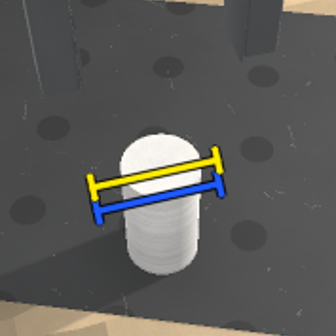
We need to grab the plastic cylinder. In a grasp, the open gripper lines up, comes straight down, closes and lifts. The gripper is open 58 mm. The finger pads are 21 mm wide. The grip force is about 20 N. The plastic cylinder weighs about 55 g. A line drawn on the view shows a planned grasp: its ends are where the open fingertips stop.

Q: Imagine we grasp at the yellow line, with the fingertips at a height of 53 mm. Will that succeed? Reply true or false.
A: true
